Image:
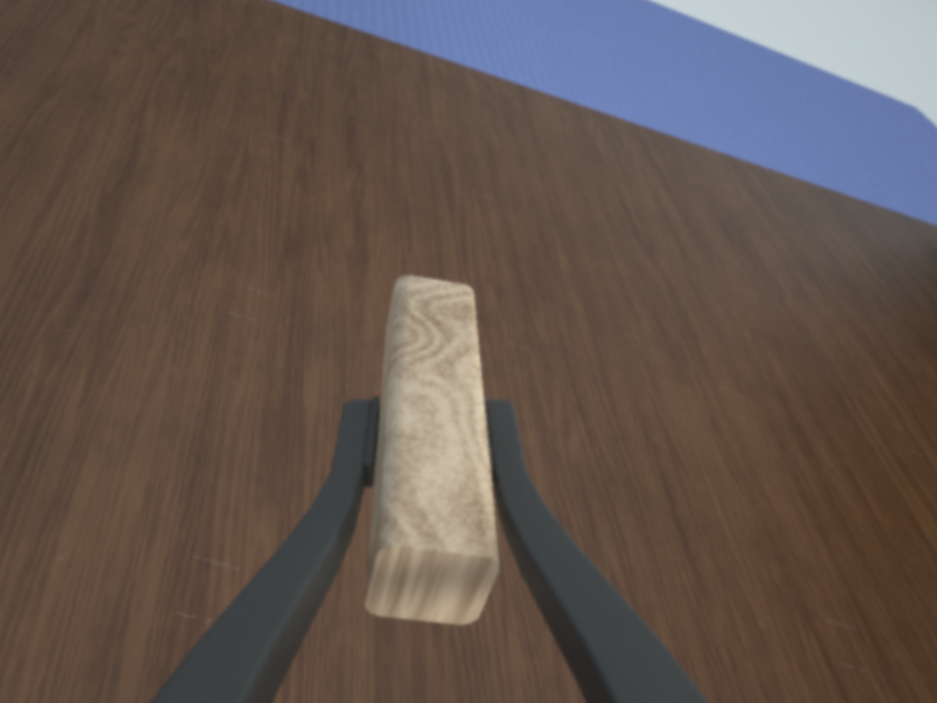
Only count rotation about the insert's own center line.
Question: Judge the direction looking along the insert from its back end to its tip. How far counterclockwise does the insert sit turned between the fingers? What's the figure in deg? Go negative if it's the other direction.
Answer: -11
